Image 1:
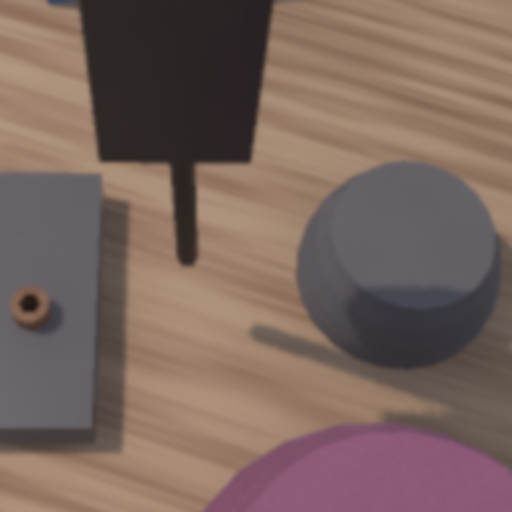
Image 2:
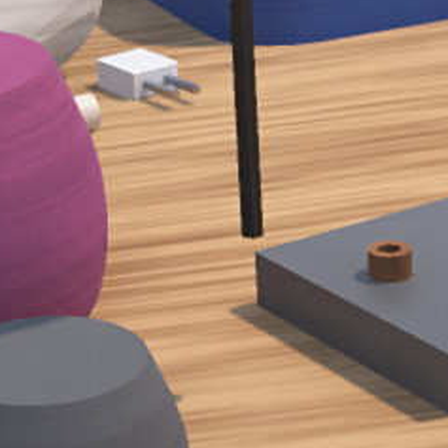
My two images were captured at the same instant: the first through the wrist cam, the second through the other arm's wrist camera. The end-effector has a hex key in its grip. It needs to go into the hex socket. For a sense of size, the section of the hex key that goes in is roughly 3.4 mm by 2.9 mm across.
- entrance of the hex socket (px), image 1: (29, 303)
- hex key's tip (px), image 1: (187, 258)
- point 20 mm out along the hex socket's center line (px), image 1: (14, 251)
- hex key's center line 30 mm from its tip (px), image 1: (183, 173)
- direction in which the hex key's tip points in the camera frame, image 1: [0.00, 0.40, 0.92]
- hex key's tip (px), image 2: (252, 235)
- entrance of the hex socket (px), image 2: (389, 248)
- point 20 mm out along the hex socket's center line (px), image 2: (384, 118)
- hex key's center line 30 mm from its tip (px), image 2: (241, 24)
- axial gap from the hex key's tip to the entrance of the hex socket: 9.6 mm
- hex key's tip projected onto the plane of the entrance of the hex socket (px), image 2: (256, 299)
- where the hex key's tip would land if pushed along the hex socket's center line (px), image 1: (186, 283)

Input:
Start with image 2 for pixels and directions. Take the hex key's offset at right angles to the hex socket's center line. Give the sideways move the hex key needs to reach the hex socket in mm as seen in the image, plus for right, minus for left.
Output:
+18.9 mm

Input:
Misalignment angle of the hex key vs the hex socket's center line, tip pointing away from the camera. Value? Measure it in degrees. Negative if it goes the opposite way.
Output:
-3

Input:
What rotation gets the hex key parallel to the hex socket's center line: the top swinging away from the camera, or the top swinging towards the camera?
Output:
towards

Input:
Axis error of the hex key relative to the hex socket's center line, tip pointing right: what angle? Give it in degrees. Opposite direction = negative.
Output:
0

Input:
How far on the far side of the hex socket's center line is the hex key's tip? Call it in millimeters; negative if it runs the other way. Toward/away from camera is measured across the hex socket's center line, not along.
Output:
-17.5

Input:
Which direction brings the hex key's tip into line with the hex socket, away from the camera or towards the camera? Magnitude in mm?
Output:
away, 17.5 mm

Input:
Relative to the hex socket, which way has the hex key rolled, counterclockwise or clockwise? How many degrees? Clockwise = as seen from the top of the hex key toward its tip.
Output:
Can't tell exactly from this view: somewhere between 21 degrees clockwise and 10 degrees counterclockwise. A closer look or another angle would help.

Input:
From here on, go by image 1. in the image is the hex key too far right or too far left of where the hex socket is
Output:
too far right

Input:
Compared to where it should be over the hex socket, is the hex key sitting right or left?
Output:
right
